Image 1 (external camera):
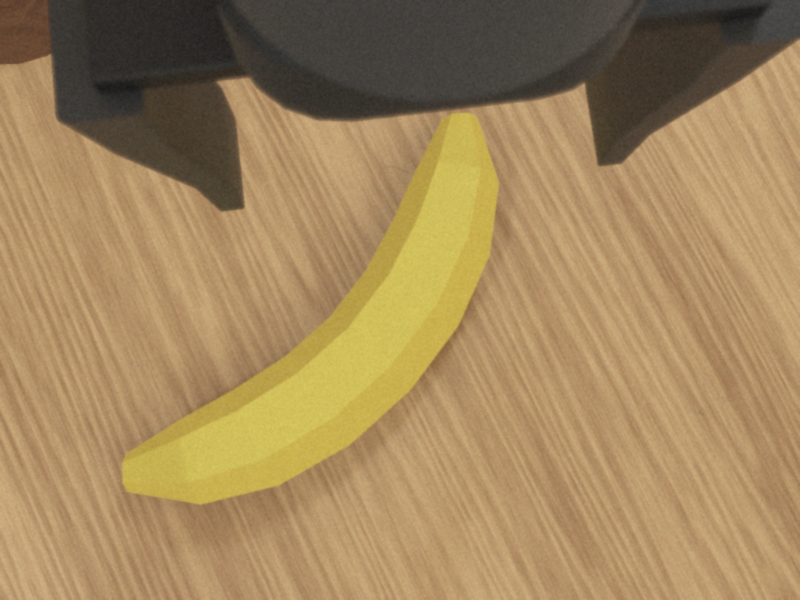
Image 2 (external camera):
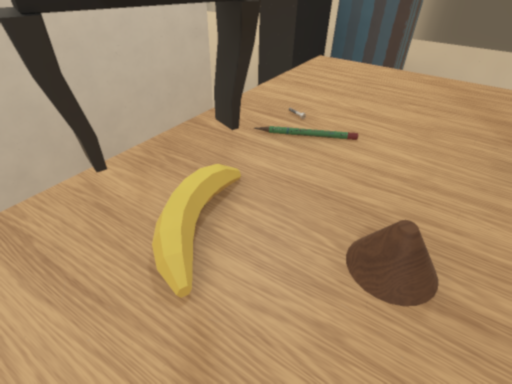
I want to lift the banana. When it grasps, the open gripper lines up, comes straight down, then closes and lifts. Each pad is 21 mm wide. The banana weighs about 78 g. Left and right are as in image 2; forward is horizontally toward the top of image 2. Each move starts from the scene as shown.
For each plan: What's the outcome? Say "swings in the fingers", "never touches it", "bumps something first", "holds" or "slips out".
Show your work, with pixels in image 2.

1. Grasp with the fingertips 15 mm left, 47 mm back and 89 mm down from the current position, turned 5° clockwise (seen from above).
Open fingertips: [85, 322] and [204, 268]
Their height above the table: 11 mm
Way in: clear.
The fingers overlap it by 10 mm from their tips.
They meet a corner or a slope.
That's too steep for friction to hold.
Answer: slips out

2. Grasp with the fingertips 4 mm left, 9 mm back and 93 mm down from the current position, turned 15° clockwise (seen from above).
Open fingertips: [124, 269] and [227, 240]
Their height above the table: 7 mm
Way in: clear.
The fingers overlap it by 21 mm from their tips.
Width at the pads: 31 mm
Once gripped, the pads press on it about 10° from head-on.
Weight: about 78 g
Center of mass: [191, 209], 44 mm horizontally from the middle of where it's gripped
The pads can hold that.
Answer: holds
